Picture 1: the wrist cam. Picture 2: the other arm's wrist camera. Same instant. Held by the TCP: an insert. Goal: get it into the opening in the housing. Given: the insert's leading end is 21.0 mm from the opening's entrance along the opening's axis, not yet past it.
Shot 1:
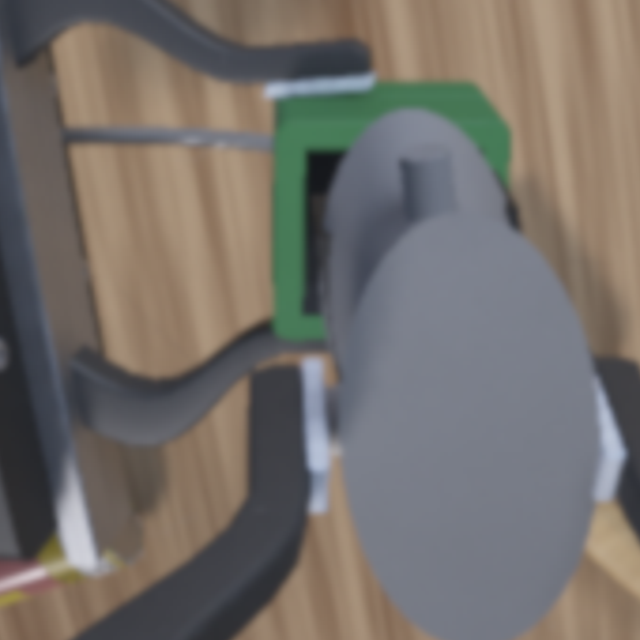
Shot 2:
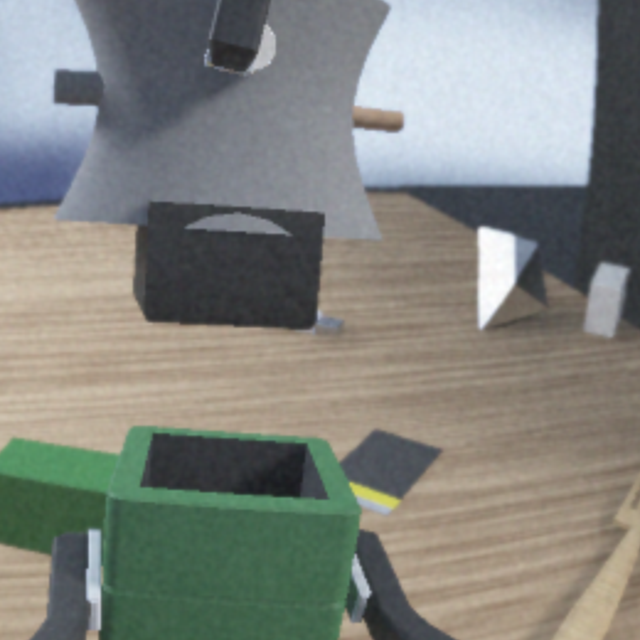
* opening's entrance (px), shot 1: [391, 234]
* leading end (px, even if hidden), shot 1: [412, 265]
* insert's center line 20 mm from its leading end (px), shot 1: [435, 336]
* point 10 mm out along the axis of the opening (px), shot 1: [400, 261]
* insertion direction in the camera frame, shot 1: [0.00, -0.20, 0.98]
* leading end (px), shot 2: [216, 314]
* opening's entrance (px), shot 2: [232, 463]
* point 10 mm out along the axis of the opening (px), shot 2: [238, 395]
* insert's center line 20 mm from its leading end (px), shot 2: [225, 166]
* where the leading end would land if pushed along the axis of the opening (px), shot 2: [205, 461]
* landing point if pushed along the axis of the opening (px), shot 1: [393, 207]

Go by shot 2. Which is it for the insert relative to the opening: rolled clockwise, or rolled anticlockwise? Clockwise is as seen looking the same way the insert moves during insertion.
anticlockwise

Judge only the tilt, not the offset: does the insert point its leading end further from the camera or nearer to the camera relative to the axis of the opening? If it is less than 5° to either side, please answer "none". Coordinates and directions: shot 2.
none

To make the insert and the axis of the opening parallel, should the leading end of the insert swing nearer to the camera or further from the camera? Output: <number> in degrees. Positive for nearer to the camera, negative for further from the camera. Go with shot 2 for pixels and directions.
0

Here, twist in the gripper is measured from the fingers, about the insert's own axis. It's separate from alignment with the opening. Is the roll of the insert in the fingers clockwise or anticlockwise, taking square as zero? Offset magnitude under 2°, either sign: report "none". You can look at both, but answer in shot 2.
anticlockwise

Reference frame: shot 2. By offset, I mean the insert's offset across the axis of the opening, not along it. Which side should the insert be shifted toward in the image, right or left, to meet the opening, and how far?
Right, 3.9 mm

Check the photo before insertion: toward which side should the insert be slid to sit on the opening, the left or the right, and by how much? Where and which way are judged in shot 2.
The right, 3.9 mm

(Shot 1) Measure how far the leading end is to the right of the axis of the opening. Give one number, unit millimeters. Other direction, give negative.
1.4
